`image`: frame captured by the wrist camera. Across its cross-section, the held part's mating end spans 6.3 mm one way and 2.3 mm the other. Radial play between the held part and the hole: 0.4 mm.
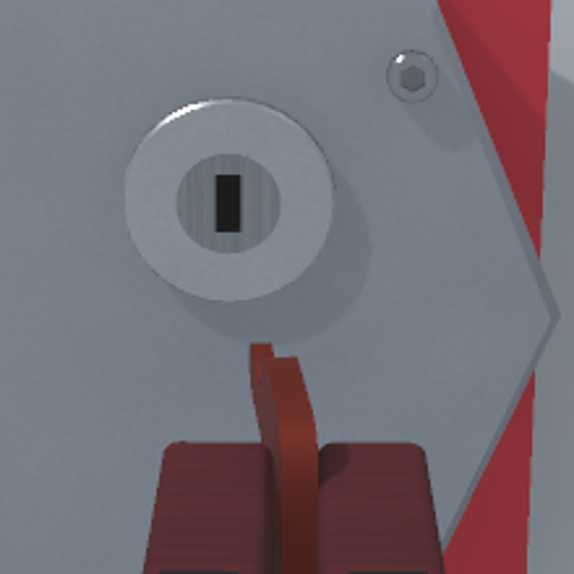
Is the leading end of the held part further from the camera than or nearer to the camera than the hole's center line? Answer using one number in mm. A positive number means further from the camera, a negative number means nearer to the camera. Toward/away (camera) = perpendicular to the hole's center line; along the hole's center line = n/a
14.0
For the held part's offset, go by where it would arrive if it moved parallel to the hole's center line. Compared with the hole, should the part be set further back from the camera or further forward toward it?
Further forward
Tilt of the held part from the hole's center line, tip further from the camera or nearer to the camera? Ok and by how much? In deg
1° further
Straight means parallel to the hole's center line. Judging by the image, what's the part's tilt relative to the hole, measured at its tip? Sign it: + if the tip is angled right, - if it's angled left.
-7°
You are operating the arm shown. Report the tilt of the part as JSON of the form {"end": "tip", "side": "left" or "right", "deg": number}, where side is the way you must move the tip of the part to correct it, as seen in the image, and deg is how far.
{"end": "tip", "side": "right", "deg": 7}
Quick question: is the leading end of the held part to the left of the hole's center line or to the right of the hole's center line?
Right
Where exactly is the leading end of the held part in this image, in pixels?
(258, 354)
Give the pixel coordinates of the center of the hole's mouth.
(228, 204)
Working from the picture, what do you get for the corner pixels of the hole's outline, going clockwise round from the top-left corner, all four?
(215, 175), (241, 175), (241, 232), (215, 232)
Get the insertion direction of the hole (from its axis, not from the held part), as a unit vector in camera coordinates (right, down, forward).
[0.01, -0.24, 0.97]
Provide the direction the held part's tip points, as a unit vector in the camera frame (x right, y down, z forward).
[-0.11, -0.23, 0.97]
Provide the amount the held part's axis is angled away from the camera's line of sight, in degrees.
25
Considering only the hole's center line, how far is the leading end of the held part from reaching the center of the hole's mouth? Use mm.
9.7 mm
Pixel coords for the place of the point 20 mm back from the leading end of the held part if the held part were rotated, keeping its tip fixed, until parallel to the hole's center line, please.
(254, 438)
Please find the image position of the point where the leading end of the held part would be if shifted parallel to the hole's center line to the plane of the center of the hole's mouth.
(260, 319)
